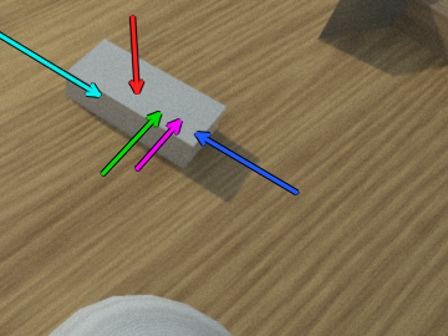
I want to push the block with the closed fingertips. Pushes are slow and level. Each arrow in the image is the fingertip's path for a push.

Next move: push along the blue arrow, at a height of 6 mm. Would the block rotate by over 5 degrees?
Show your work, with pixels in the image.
The push goes from [296, 192] to [197, 134].
In the image, it goes mostly left.
The center of mass is at [142, 100].
The push's line passes through the center of mass.
Pushing left, through the center of mass, slides it with almost no turn.
Answer: No.
